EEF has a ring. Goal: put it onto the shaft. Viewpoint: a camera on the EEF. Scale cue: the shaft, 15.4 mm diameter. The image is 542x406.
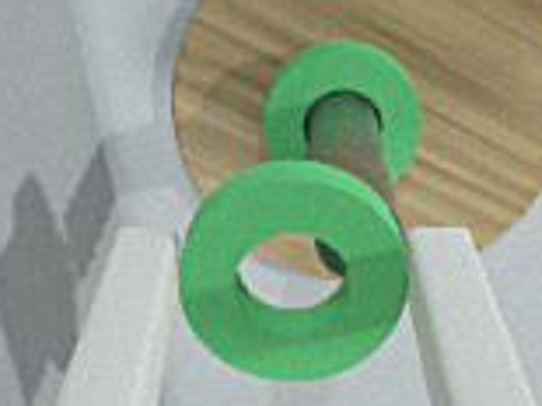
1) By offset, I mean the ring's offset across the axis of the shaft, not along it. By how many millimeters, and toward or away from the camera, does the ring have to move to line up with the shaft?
2 mm away from the camera.
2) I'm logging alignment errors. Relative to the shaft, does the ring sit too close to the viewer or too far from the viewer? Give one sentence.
It sits too close to the viewer.
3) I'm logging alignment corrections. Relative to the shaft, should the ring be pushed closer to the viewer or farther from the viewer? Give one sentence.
It should be pushed farther from the viewer.
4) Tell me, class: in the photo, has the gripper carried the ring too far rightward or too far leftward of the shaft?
It has carried it too far leftward.
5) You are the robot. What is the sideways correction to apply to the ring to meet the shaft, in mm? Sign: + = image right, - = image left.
+11 mm
